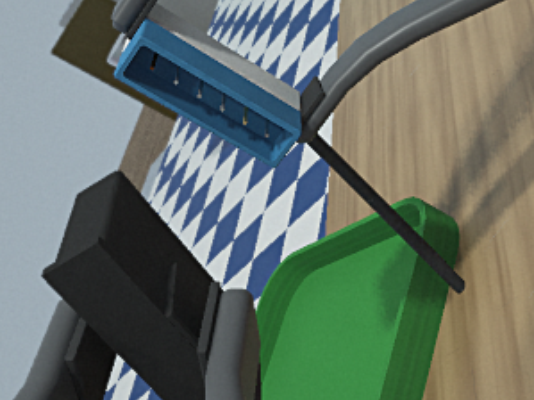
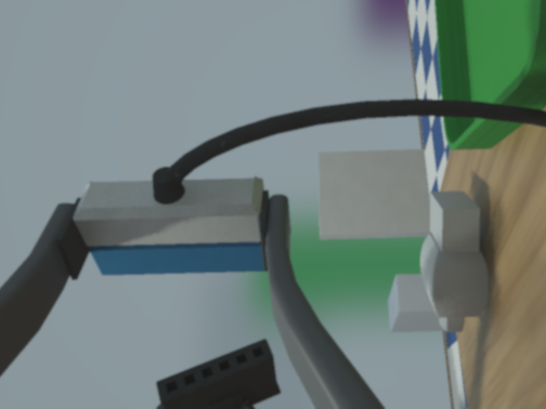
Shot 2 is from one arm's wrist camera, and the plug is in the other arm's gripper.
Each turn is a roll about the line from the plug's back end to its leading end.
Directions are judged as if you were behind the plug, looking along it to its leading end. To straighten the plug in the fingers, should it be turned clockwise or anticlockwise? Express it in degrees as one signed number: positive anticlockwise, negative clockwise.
-27

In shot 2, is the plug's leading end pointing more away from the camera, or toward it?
Toward
